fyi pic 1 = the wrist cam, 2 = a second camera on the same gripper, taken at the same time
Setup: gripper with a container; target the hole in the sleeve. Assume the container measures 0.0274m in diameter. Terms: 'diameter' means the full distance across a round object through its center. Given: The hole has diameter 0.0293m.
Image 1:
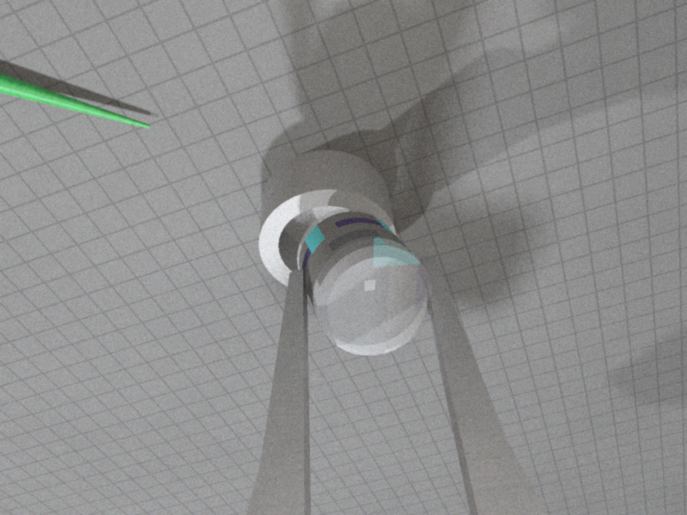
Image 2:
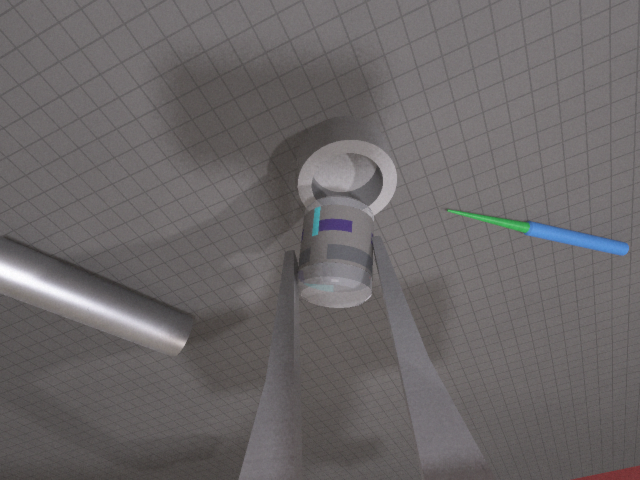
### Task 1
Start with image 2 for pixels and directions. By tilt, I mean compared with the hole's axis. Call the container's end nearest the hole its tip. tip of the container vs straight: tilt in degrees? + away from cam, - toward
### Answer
-20.0°

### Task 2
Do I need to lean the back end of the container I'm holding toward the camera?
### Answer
Yes.

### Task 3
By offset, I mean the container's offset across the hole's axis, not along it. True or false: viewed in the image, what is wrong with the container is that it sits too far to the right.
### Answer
False

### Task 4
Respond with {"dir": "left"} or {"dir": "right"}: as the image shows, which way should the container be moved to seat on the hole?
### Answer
{"dir": "right"}

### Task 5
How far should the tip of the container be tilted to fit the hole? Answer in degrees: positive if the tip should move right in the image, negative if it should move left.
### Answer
-10.6°

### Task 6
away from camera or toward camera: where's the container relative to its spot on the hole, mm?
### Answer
away from camera, 5.2 mm

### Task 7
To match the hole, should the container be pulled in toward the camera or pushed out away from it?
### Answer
Pulled in
